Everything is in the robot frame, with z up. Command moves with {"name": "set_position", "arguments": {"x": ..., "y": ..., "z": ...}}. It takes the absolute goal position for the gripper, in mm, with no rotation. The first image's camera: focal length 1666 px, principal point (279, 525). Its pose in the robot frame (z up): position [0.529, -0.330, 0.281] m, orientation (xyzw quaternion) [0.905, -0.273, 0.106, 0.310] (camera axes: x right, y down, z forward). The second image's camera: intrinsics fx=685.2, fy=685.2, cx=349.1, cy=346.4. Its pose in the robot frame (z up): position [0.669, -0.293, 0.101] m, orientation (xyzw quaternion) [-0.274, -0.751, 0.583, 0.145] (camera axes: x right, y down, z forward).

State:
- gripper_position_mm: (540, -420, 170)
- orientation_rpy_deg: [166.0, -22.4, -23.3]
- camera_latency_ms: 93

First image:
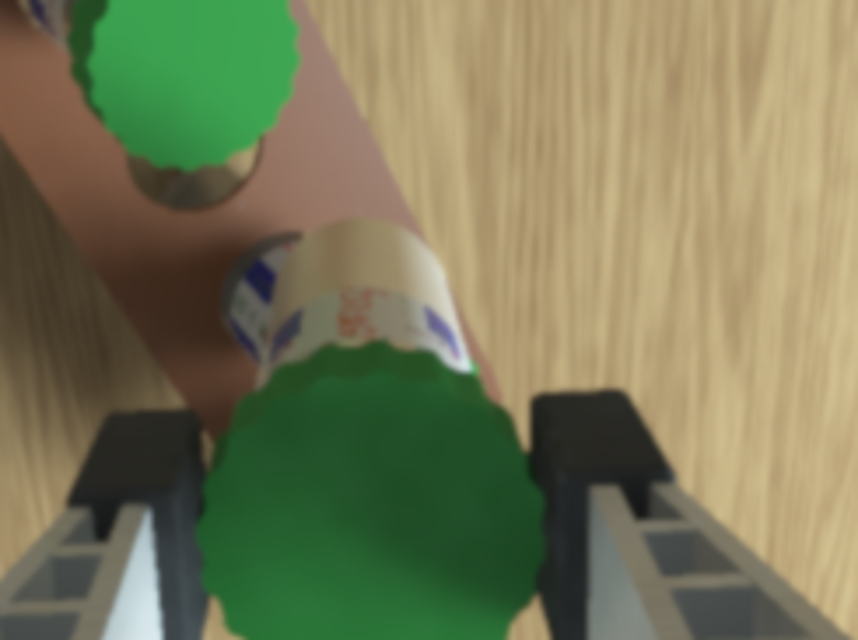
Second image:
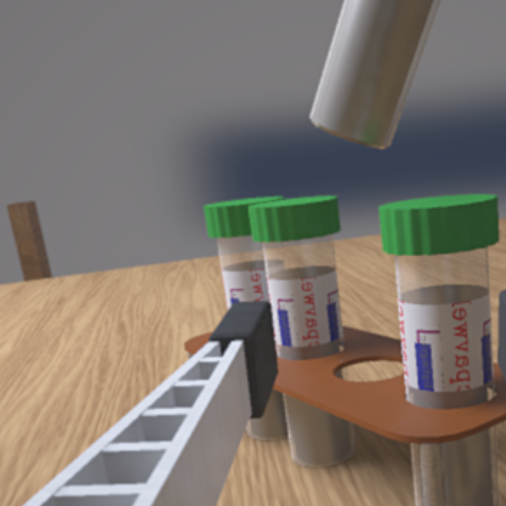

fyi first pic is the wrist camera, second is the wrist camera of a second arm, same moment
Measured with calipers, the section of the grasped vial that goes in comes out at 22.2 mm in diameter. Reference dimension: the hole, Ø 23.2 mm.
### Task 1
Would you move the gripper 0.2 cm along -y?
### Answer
{"name": "set_position", "arguments": {"x": 540, "y": -422, "z": 170}}
